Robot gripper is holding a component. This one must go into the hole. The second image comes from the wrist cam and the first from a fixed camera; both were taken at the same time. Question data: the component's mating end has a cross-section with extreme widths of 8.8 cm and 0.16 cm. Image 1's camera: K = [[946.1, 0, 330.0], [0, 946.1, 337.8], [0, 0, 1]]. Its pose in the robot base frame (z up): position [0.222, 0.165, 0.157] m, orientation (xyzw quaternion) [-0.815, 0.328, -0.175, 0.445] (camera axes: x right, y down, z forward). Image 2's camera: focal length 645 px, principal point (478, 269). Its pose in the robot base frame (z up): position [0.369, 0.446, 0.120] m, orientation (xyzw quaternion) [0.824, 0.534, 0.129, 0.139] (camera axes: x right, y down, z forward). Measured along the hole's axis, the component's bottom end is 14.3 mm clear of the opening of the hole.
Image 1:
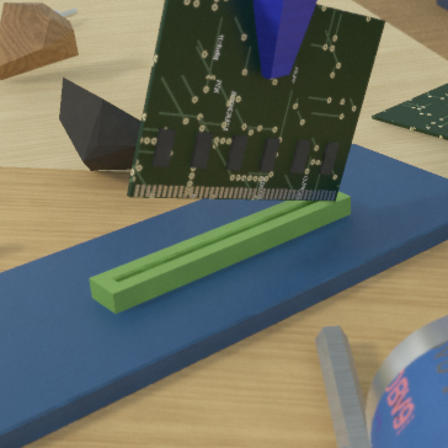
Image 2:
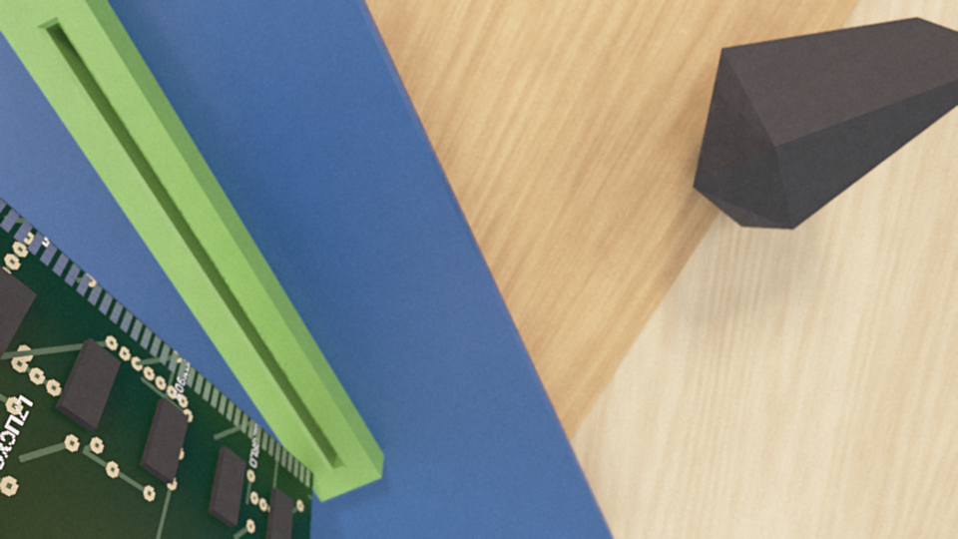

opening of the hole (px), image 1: (230, 234)
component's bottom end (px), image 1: (241, 199)
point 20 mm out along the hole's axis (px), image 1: (226, 178)
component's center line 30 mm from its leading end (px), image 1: (264, 107)
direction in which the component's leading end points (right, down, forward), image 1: [-0.26, 0.90, 0.36]
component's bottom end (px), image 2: (154, 337)
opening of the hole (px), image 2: (214, 279)
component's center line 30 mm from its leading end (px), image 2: (93, 522)
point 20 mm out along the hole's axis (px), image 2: (170, 333)
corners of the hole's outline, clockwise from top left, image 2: (49, 39), (62, 32), (339, 461), (329, 465)
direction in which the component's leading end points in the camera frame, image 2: [-0.14, -0.64, 0.76]
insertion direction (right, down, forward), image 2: [-0.06, -0.37, 0.93]
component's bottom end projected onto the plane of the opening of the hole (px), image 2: (187, 299)
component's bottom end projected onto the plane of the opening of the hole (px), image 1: (244, 238)
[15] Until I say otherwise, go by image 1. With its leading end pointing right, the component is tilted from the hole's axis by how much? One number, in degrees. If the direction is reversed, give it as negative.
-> -17
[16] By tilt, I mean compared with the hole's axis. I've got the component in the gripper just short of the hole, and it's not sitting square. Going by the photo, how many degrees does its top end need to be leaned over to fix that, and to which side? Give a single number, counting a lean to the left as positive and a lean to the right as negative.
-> 17°
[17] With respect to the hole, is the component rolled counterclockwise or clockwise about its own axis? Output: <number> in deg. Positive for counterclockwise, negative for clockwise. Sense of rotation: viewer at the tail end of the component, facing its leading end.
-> 1
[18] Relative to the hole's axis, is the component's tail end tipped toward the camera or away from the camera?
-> away
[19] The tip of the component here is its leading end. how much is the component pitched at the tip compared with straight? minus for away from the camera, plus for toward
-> +9°
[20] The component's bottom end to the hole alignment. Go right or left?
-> left
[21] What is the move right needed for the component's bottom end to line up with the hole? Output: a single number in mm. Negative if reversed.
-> -4.6
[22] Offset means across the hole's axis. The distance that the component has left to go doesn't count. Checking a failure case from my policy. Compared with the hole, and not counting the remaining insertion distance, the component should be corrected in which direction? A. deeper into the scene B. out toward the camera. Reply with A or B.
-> A
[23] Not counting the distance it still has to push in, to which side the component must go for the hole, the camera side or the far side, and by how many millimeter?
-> To the far side, 4.1 mm.
